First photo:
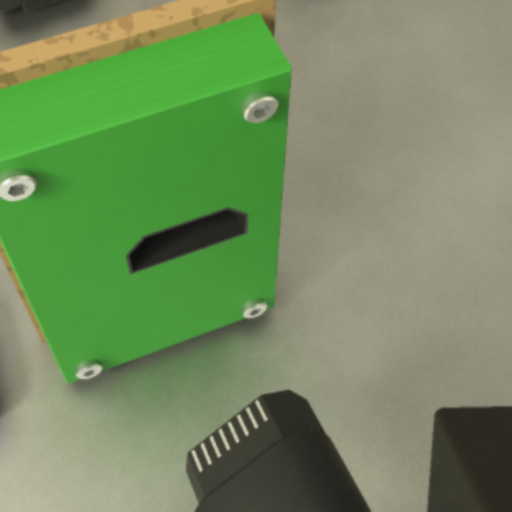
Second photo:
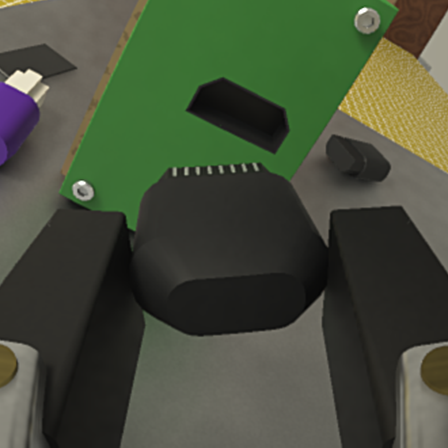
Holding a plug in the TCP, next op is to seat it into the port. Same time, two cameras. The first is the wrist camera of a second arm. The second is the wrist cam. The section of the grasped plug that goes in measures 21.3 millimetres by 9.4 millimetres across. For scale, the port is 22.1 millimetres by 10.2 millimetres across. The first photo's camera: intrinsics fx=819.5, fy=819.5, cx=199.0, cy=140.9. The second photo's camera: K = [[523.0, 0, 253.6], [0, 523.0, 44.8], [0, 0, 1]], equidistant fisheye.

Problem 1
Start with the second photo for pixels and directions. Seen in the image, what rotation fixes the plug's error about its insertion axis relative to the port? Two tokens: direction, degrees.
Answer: clockwise 30
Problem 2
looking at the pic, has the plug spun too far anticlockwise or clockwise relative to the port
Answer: anticlockwise
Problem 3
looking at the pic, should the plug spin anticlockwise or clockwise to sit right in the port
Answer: clockwise
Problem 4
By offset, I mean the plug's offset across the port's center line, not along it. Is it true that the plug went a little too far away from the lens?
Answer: No
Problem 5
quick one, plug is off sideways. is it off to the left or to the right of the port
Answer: to the left
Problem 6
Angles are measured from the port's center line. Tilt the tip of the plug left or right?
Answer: Right
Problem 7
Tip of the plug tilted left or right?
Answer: Left
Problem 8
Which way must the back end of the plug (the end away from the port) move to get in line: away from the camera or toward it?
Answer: Away from the camera
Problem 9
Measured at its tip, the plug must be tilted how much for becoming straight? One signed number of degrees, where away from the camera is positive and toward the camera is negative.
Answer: -10°
